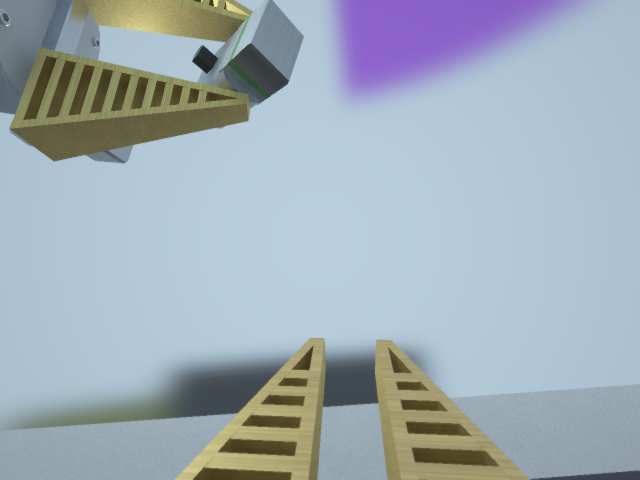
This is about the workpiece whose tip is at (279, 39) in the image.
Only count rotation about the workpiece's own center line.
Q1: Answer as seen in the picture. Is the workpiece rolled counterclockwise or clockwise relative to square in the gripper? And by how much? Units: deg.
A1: Clockwise, 10 deg
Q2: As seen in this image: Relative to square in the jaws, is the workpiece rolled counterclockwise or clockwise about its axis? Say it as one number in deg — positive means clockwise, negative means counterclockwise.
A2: 10
